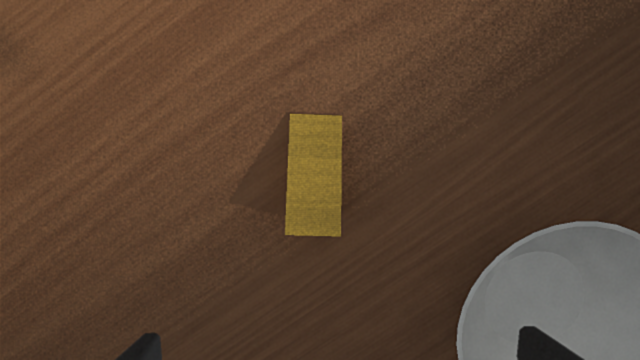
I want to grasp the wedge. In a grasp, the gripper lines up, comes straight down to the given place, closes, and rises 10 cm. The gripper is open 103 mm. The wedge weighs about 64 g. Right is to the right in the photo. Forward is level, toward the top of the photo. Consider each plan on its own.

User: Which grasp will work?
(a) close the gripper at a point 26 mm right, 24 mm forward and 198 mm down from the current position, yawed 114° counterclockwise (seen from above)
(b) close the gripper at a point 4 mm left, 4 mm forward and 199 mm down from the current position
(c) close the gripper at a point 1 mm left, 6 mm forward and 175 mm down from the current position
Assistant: (b)

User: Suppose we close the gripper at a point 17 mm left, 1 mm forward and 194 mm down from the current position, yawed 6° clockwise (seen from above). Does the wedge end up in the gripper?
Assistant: Yes

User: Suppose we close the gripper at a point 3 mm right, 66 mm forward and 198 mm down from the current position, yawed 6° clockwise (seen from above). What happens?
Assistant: The fingers miss it, and close on air.

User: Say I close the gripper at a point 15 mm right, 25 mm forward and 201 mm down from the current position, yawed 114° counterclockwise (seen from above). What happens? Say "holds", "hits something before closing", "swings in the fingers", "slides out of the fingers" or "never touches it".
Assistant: slides out of the fingers

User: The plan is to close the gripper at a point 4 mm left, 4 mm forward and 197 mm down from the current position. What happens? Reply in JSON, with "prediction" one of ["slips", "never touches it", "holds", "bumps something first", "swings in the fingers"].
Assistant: {"prediction": "holds"}

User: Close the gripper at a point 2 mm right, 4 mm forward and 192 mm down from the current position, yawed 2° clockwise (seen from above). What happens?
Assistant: It's held firmly, and lifts cleanly.

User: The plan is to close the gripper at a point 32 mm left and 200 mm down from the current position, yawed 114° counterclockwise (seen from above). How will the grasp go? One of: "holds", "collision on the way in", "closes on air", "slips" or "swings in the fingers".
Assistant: slips

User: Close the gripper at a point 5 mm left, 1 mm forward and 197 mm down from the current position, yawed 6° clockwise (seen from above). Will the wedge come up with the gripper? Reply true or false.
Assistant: true

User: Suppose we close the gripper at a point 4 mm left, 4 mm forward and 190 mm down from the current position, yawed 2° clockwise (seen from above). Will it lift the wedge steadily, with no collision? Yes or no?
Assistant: Yes
